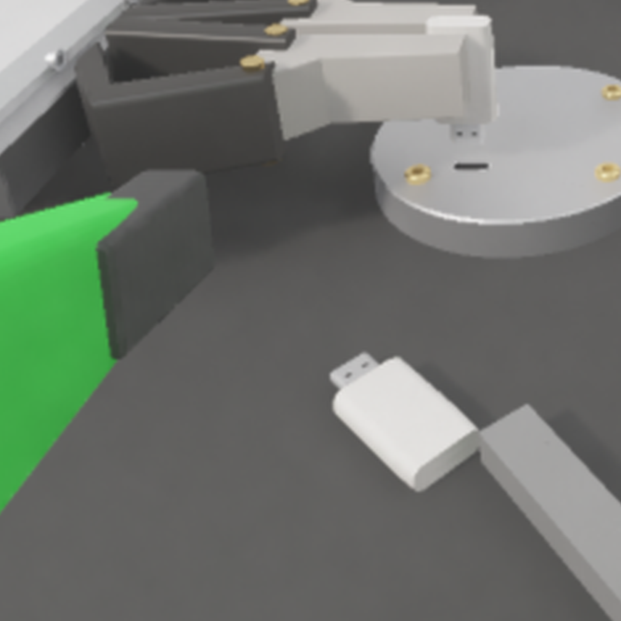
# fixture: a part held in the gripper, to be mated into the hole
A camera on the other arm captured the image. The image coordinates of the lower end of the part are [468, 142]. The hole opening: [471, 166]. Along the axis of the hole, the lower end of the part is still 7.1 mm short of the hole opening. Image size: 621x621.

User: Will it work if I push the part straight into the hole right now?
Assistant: Yes. It's lined up and straight, so push it straight in.
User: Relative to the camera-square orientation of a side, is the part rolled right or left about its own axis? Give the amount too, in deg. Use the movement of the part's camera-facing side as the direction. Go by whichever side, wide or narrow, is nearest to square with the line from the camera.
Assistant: Hard to tell from this view: somewhere between 33 degrees left and 1 degree right. A closer look or another angle would help.
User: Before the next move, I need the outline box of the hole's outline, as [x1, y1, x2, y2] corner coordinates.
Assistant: [452, 162, 489, 170]
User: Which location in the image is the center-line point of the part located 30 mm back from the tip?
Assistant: [459, 32]
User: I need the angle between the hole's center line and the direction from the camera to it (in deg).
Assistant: 57 degrees
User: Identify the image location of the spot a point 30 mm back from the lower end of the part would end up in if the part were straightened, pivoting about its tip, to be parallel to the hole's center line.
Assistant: [459, 32]
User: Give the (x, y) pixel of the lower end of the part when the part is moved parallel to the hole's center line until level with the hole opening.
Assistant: [470, 167]
